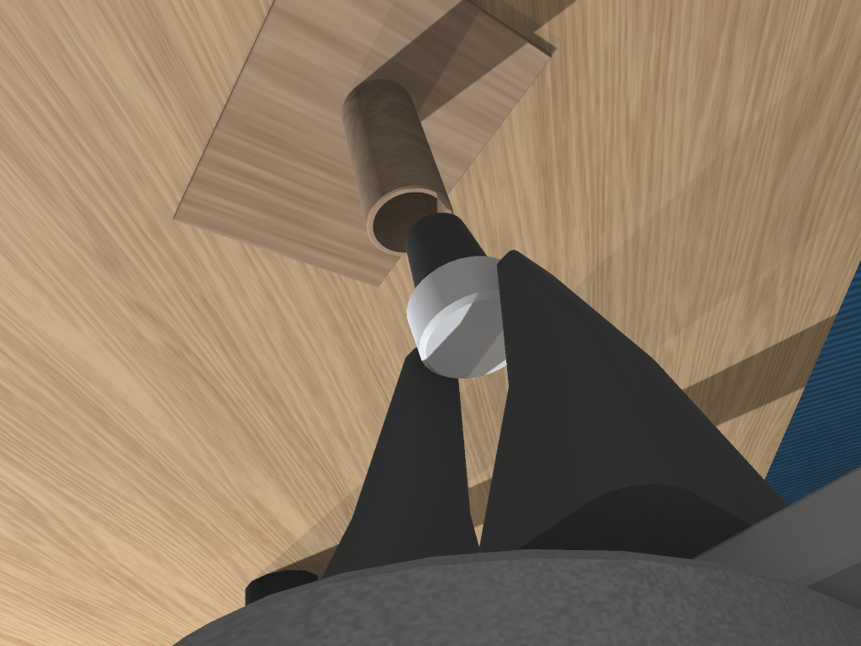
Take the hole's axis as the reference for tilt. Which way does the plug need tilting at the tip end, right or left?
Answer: Right

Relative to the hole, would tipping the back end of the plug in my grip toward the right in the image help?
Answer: No

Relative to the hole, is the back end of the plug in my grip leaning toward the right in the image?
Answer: Yes

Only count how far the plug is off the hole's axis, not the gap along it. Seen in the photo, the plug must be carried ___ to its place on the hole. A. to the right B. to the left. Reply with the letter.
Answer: B

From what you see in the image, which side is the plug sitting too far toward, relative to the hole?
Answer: The right

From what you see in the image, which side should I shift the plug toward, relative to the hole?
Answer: The left

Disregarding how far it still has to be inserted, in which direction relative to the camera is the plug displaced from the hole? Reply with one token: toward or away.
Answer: toward

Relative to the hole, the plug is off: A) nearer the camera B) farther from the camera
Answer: A

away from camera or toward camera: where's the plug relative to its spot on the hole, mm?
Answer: toward camera, 1 mm
